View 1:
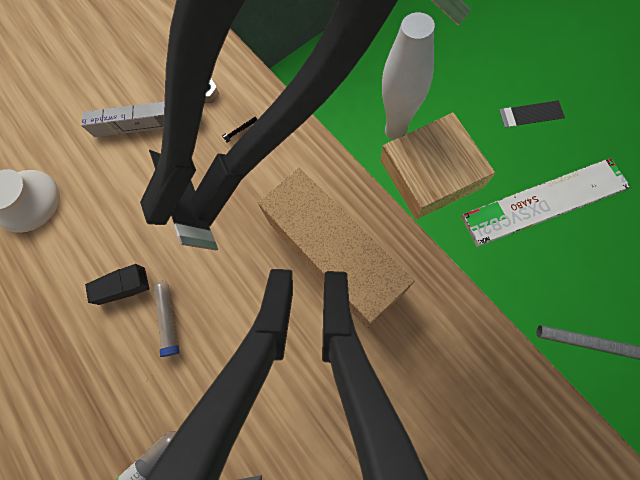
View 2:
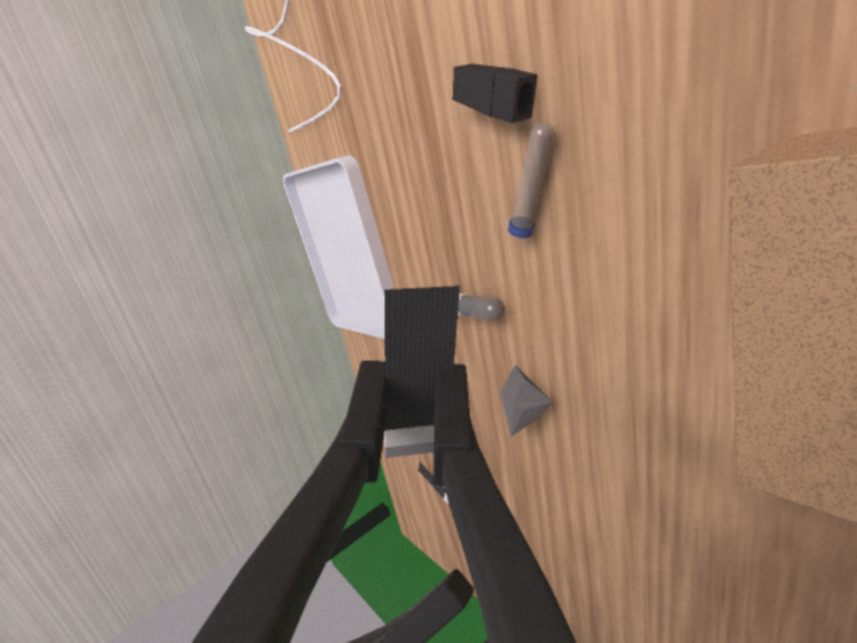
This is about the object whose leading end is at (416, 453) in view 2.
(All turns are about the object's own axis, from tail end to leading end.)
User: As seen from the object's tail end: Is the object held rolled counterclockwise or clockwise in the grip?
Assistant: Counterclockwise

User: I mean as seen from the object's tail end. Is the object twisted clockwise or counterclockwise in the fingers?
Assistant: Counterclockwise

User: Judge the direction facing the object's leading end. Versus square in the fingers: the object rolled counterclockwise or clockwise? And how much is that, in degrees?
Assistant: 14° clockwise
